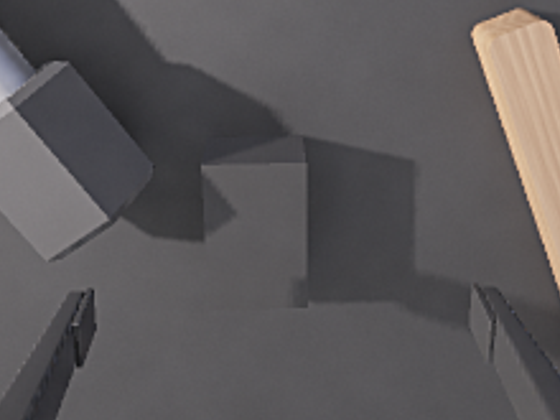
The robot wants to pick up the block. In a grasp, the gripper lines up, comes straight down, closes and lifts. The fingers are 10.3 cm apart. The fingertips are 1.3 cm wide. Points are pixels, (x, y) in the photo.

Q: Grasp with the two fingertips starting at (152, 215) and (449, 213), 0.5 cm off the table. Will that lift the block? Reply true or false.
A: true
